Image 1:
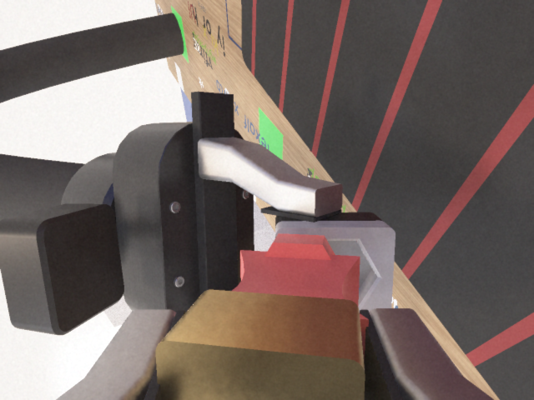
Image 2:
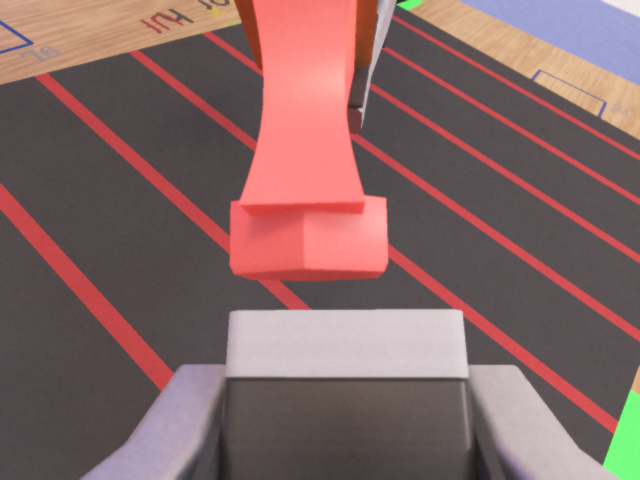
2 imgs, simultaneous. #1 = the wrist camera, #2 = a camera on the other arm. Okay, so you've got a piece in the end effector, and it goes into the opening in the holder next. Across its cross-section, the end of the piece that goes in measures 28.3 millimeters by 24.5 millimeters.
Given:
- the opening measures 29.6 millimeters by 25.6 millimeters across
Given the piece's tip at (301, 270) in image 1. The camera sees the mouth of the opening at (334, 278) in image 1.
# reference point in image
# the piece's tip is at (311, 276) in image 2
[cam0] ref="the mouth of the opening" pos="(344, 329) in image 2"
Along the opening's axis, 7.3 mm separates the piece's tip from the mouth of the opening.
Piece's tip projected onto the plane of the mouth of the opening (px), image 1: (299, 262)
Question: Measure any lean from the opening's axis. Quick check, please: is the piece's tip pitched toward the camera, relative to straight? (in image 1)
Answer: No
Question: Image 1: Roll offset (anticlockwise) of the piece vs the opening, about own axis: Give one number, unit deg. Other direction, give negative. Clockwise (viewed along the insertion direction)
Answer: 0
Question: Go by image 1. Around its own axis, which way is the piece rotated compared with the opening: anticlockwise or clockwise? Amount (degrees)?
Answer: 0 degrees
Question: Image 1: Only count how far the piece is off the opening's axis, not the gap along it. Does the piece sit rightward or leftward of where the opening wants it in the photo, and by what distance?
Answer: Leftward, 9.6 mm
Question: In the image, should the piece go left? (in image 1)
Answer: No
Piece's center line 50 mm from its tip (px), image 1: (273, 362)
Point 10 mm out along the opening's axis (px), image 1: (339, 290)
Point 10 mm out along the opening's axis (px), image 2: (344, 277)
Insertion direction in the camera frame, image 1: [0.01, -0.18, 0.98]
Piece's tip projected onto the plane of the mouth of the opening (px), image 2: (311, 319)
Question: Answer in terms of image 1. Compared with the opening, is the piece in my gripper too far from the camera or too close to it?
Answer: It's too close to the camera.
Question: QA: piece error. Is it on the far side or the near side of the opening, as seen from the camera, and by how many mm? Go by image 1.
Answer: Near side, 8.7 mm
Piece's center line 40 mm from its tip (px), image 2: (309, 56)
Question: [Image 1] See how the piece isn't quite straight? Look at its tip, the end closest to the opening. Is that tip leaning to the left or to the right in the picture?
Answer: Right
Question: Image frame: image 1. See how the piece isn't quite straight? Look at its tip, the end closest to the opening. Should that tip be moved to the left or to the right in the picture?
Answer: Left
